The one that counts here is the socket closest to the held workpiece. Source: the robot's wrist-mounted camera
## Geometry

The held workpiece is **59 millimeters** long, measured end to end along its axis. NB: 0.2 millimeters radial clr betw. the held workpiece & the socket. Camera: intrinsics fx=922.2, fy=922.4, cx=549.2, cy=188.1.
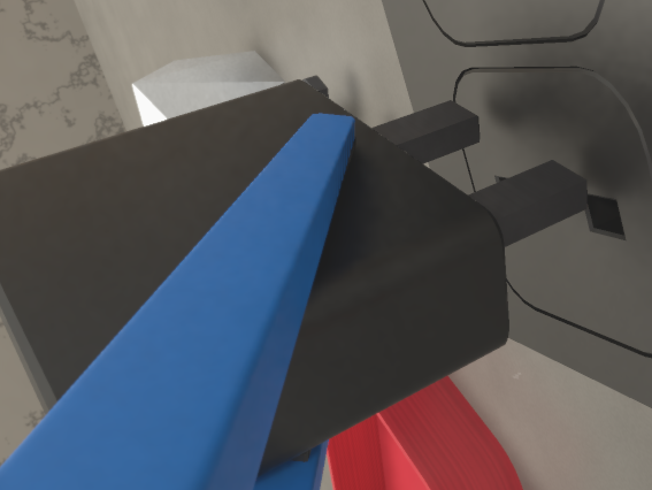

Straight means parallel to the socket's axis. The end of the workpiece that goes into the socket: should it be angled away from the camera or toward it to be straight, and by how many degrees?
Toward the camera, 4°

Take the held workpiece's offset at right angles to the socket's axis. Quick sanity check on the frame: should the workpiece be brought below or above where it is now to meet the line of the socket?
Below

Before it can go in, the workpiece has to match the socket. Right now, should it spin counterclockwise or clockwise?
counterclockwise

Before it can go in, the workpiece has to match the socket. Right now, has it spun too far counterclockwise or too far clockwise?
clockwise
